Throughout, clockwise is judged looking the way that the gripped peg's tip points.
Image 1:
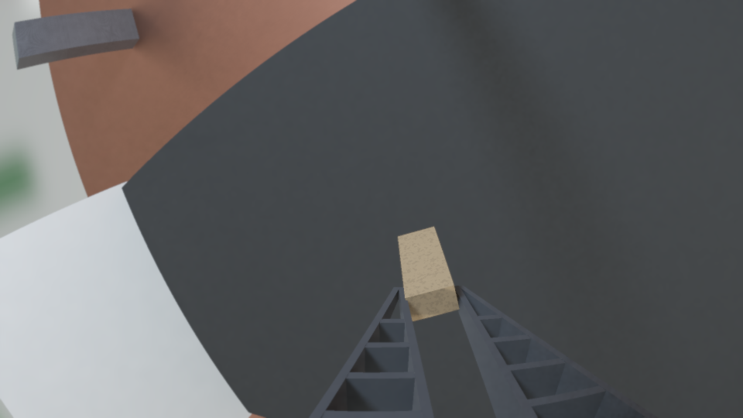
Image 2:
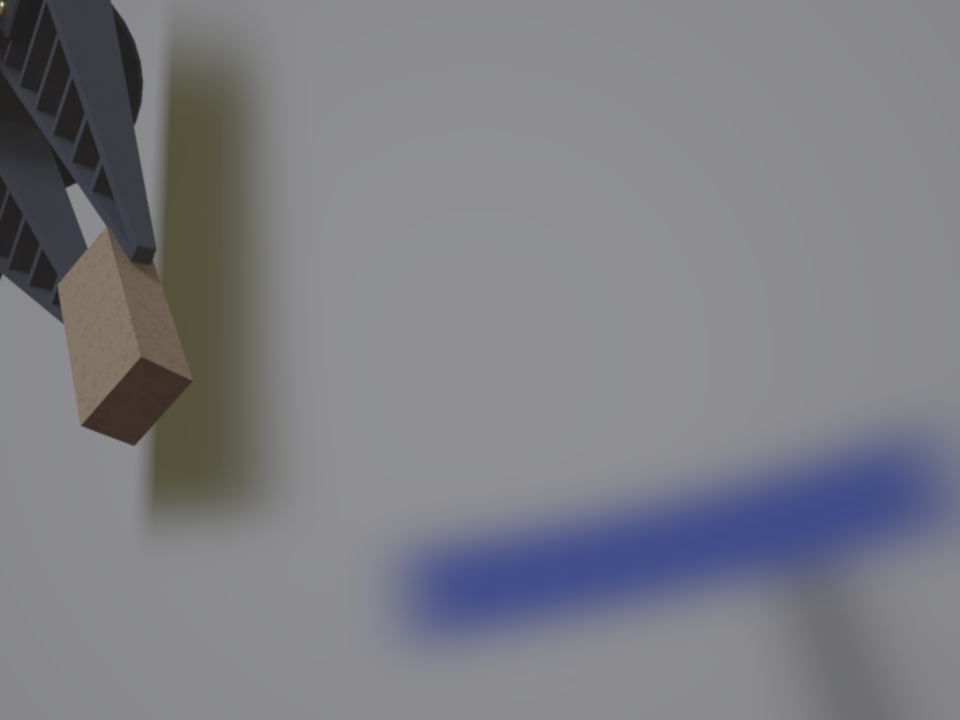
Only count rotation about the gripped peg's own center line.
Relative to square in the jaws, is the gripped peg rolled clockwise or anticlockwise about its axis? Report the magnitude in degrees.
anticlockwise, 17 degrees

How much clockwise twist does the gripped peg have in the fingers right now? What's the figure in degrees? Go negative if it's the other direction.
-17
